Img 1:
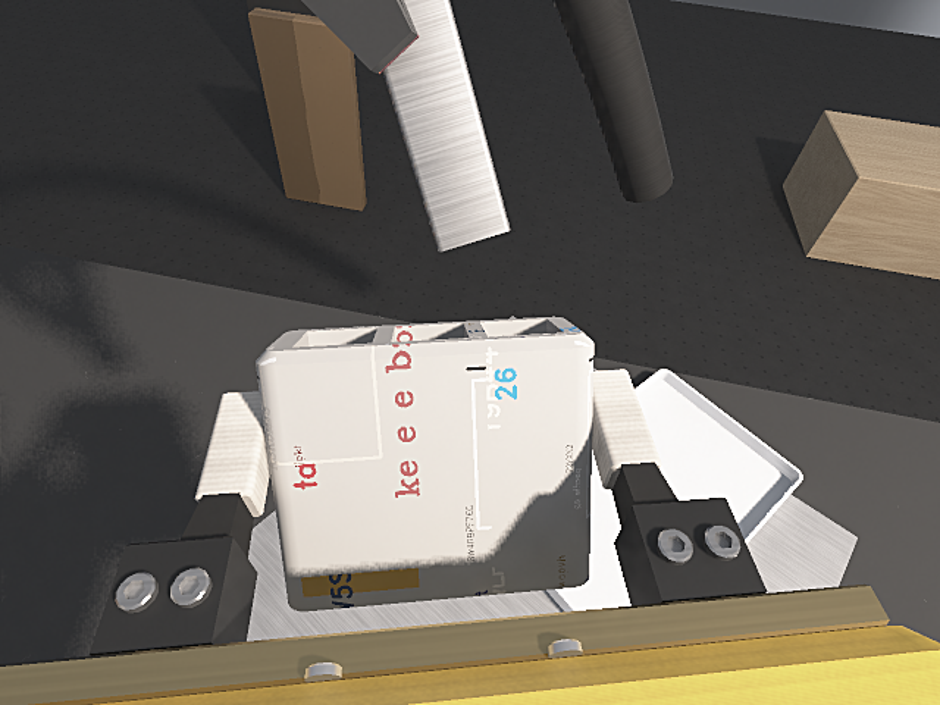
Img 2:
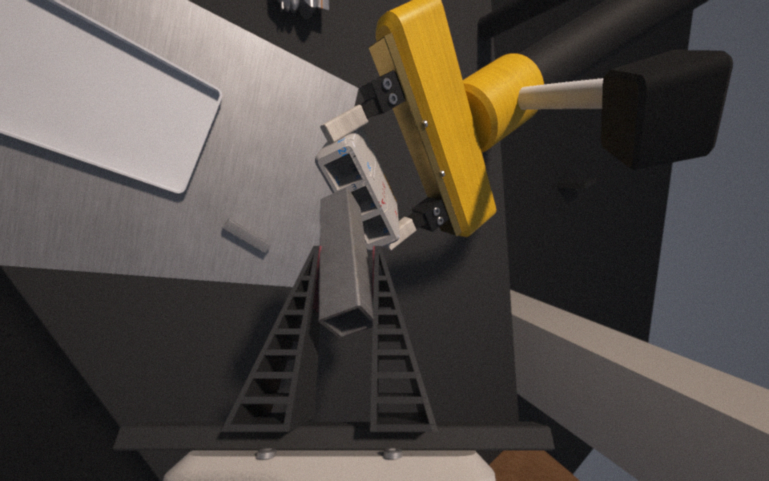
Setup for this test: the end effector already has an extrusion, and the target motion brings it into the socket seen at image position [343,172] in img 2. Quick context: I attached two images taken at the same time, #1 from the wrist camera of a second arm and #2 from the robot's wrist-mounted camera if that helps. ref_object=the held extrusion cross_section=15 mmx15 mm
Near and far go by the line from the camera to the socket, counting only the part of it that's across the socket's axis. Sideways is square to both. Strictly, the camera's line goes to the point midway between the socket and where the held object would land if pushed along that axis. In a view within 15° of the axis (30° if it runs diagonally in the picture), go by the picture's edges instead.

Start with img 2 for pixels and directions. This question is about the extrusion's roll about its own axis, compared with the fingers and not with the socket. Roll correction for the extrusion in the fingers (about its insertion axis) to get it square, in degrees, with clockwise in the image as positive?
22°
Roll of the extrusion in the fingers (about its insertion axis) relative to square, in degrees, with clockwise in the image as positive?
-22°
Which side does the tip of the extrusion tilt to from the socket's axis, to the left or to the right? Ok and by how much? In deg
Left, 13°
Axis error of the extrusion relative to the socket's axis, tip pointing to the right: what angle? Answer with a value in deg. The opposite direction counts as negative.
-13
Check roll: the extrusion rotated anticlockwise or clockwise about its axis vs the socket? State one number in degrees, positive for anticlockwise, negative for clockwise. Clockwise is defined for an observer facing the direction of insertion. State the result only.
-1
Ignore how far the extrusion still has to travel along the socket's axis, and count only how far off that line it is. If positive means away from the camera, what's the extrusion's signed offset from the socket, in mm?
+9.1 mm
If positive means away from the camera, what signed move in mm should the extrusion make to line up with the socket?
-9.1 mm
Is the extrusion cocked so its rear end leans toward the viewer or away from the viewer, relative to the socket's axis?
Away
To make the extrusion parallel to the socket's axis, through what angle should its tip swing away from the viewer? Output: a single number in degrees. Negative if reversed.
8
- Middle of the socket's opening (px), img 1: (519, 327)
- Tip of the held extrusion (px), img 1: (471, 237)
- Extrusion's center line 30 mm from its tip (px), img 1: (428, 87)
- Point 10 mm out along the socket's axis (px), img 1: (518, 280)
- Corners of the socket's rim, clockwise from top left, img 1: (479, 322), (547, 318), (564, 332), (487, 336)
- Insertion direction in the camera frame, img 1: [0.04, 0.97, 0.24]
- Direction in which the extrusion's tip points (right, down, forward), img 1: [0.28, 0.91, 0.31]
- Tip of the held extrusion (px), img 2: (340, 204)
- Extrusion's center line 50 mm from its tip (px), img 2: (346, 285)
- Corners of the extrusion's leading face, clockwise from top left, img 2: (319, 199), (347, 186), (361, 209), (334, 220)
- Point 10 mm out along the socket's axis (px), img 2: (340, 178)
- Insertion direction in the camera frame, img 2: [0.00, -0.53, 0.85]
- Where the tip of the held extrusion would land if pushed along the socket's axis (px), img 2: (345, 190)
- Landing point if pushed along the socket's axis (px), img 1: (474, 326)
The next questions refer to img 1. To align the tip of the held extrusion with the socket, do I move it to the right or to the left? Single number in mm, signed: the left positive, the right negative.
-9.6
